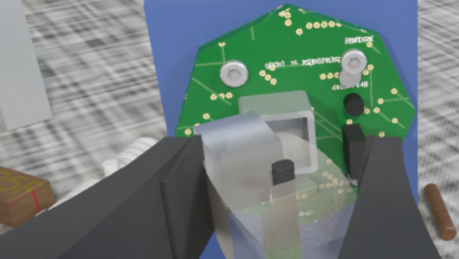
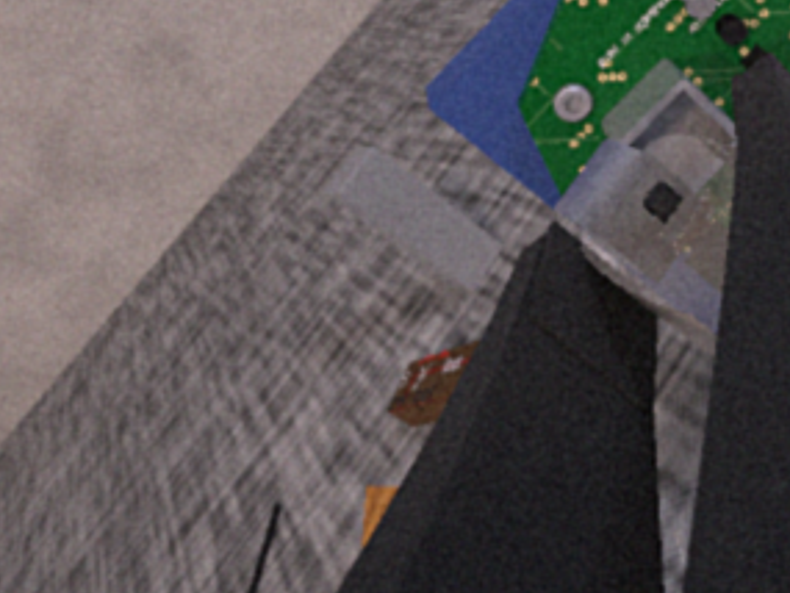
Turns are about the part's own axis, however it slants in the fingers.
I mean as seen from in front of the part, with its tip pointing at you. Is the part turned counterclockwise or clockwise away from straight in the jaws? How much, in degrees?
counterclockwise, 4.1 degrees
